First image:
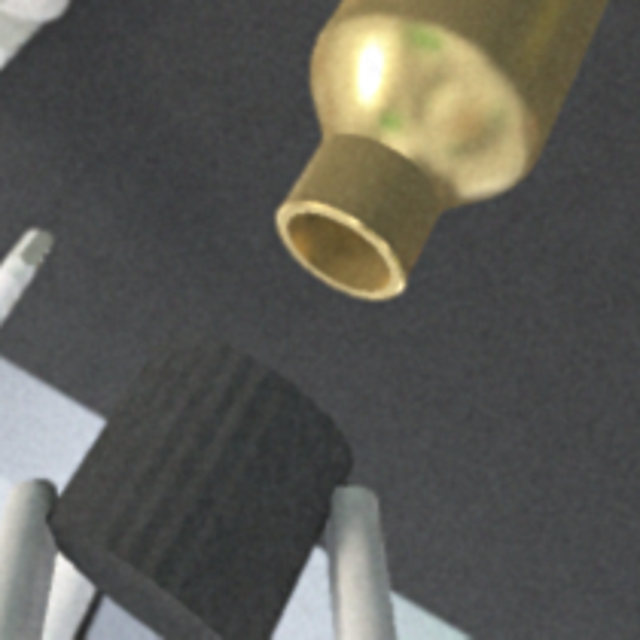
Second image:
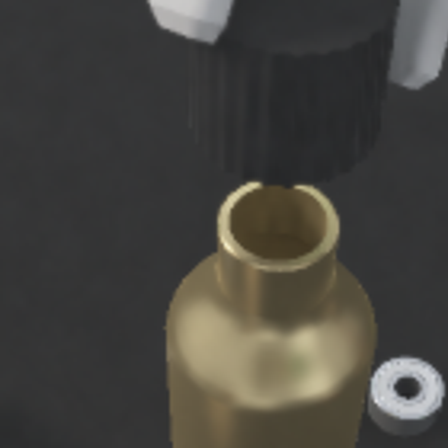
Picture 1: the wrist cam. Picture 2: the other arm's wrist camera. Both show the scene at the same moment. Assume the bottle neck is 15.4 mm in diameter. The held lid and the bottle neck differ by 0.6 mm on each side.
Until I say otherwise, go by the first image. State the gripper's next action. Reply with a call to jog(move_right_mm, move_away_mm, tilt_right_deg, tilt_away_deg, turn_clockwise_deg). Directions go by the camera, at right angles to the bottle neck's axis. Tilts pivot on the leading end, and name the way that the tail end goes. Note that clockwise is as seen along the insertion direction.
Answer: jog(0.0, 0.1, 0, -1, 0)
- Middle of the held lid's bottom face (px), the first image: (253, 403)
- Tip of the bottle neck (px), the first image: (337, 252)
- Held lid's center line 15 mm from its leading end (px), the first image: (169, 553)
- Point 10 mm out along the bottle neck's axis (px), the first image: (294, 329)
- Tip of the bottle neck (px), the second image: (278, 221)
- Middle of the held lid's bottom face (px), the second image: (284, 114)
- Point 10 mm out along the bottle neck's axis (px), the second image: (281, 167)
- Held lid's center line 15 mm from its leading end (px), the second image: (291, 14)
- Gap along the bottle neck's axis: 18.6 mm
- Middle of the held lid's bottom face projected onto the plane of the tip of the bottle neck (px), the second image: (278, 221)
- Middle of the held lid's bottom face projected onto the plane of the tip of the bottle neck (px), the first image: (337, 252)
